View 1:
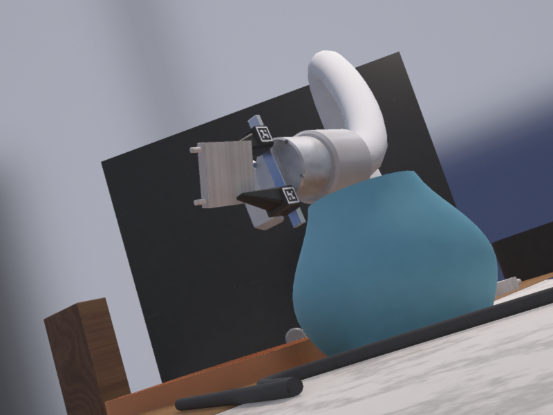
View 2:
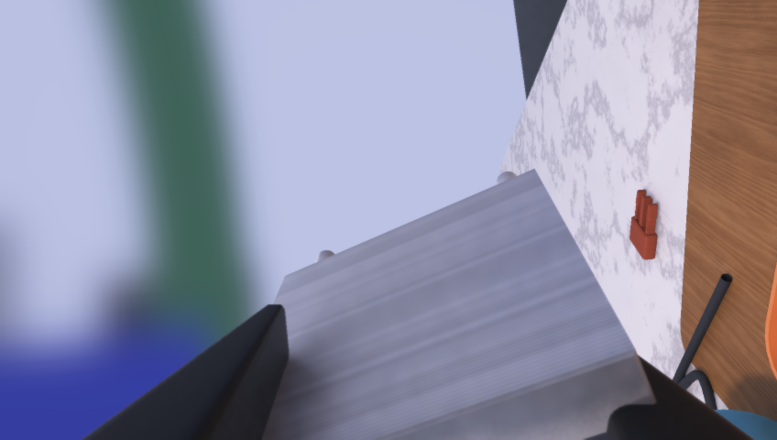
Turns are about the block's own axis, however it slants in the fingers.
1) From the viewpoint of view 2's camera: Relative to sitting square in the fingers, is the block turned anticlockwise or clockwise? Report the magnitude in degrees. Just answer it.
Anticlockwise, 25°
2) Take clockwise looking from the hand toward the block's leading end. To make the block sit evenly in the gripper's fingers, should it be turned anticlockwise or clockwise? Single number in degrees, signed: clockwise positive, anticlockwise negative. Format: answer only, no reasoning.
+25
